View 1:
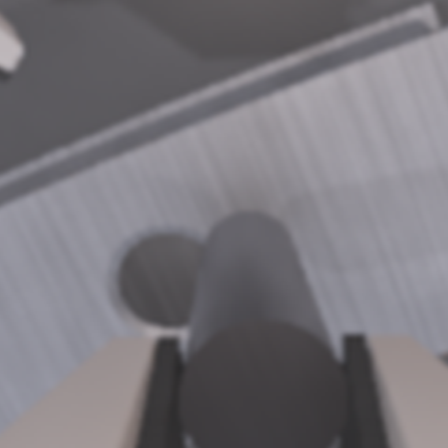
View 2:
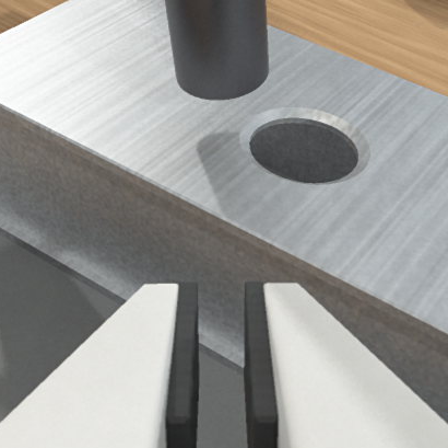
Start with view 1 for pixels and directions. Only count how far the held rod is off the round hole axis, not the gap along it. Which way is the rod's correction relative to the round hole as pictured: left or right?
Left
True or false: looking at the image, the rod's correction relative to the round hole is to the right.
False
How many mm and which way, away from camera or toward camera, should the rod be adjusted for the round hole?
10.8 mm away from the camera.
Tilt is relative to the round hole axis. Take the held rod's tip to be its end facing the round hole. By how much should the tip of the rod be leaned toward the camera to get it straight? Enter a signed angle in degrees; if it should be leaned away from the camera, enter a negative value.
11°
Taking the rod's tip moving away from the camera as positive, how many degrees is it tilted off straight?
11°
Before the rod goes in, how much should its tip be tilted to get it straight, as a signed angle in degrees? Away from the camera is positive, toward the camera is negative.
-11°
